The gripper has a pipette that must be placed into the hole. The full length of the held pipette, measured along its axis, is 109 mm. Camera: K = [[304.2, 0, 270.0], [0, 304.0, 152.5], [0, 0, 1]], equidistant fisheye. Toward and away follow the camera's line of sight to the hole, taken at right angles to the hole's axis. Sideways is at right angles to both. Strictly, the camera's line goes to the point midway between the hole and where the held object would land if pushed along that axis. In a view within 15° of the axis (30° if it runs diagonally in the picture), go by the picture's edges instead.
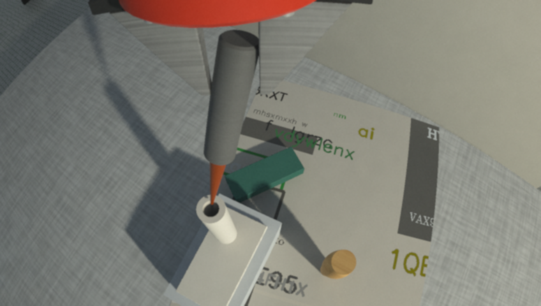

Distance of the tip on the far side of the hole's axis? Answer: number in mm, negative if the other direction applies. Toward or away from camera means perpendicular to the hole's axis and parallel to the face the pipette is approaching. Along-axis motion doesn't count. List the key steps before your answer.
Tip at [211, 203], hole at [210, 208]
Gap along the axis ≈ 2.9 mm
Pushed straight in, it lands at [212, 204]
Its miss has a component of 2.7 px away from the camera
Scale that way ≈ 1.52 px/mm
Offset = 2.7 / 1.52 = 1.8 mm
So: 1.8
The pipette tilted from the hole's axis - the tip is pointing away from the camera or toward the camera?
Toward
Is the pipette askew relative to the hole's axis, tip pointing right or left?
Left
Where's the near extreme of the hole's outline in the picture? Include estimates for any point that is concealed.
[215, 215]
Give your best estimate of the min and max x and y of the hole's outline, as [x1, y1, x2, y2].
[202, 200, 219, 217]
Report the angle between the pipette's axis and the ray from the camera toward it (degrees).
33°
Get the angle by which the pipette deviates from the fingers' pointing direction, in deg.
16°
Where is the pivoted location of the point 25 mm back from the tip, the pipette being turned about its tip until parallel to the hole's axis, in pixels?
[204, 189]
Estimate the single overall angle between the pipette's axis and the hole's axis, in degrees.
21°
